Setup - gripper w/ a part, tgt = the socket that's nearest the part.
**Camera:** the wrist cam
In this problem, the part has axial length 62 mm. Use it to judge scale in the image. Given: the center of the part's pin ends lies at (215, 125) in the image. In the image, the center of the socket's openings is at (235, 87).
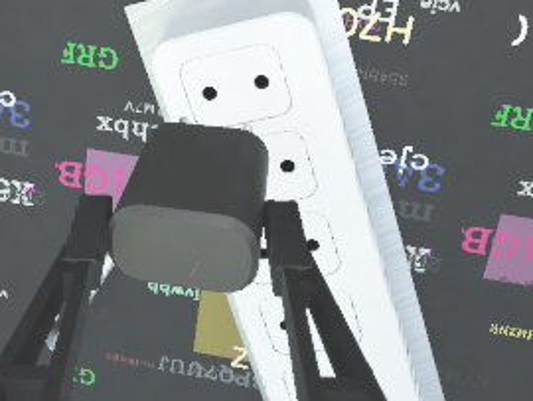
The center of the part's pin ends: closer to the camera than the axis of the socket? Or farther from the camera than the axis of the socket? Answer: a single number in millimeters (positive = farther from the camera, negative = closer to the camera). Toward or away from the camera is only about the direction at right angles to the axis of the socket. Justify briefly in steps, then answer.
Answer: Tip at (215, 125), socket at (235, 87)
Gap along the axis ≈ 30.8 mm
Pushed straight in, it lands at (222, 79)
Its miss has a component of 6.3 px closer to the camera
Scale that way ≈ 2.56 px/mm
Offset = 6.3 / 2.56 = 2.5 mm
=> -2.5
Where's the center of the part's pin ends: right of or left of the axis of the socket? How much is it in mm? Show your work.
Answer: Tip at (215, 125), socket at (235, 87)
Gap along the axis ≈ 30.8 mm
Pushed straight in, it lands at (222, 79)
Its miss has a component of 14.1 px left
Scale that way ≈ 2.86 px/mm
Offset = 14.1 / 2.86 = 4.9 mm
=> 4.9 mm left
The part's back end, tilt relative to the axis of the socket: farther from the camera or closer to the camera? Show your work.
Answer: If it were straight, the part would be seen about 31° from end-on
It's seen about 28° from end-on
Its back end leans 31 - 28 = 3° closer to the camera, so its tip points farther from the camera
=> Closer
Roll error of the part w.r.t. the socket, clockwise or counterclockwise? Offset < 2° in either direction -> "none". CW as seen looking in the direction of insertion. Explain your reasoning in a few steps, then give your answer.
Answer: Across its tip, its midline runs from (178, 121) to (253, 129)
Matched to the socket, that would run from (179, 132) to (251, 118)
So it's rolled about 18° clockwise
=> Clockwise
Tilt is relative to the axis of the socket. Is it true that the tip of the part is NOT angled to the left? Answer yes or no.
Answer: yes
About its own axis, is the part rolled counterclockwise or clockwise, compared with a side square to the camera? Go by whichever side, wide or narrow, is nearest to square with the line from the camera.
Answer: Counterclockwise
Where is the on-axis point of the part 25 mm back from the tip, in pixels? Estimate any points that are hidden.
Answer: (203, 167)
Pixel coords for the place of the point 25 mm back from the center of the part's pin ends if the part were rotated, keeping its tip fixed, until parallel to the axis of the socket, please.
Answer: (208, 173)
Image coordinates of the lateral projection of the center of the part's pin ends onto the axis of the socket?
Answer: (230, 134)
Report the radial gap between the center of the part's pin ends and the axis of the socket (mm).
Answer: 5.5
